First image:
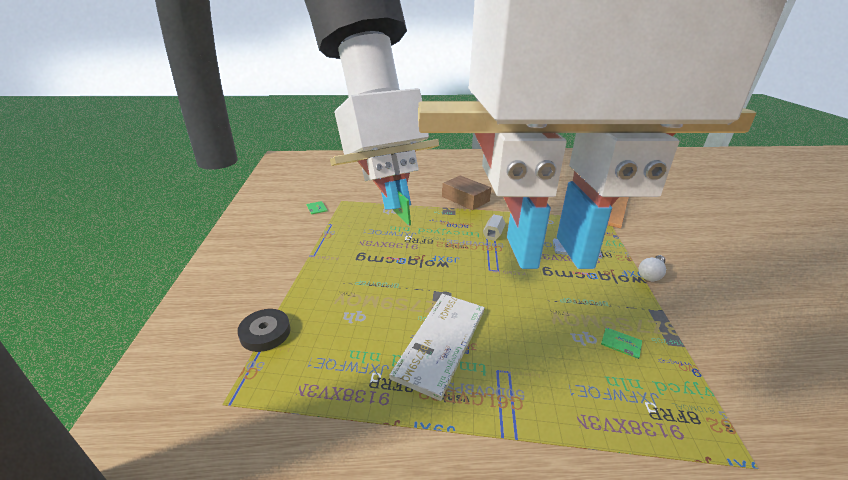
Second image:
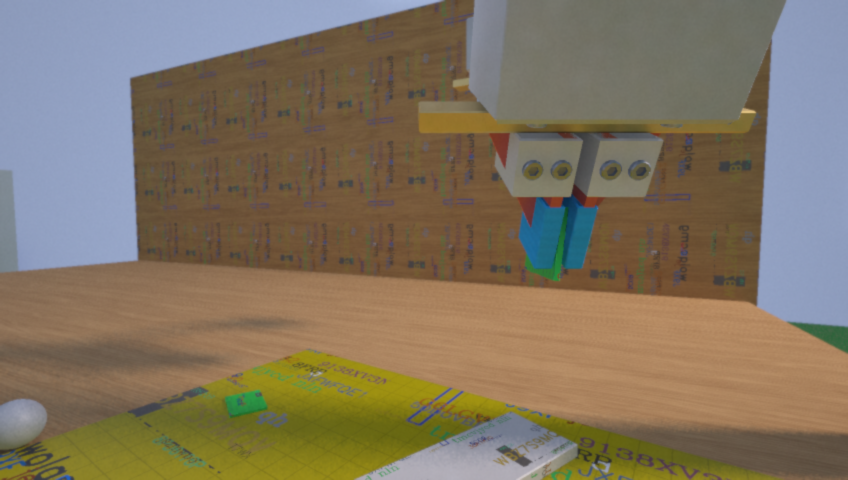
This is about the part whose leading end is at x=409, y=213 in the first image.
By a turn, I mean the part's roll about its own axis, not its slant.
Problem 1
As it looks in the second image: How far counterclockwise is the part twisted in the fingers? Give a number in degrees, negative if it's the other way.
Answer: -6.2

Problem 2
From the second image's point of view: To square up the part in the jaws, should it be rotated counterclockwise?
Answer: Yes

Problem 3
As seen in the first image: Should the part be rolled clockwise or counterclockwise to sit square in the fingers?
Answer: Clockwise
